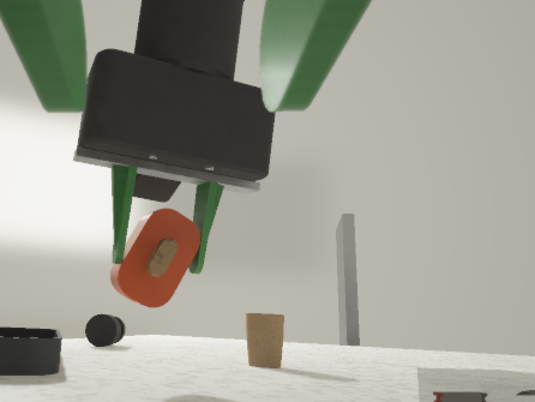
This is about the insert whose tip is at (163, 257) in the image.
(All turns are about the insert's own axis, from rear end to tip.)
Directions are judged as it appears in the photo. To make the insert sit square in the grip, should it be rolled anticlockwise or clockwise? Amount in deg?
23.4° anticlockwise
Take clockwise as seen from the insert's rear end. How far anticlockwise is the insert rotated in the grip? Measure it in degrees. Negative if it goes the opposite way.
23.4
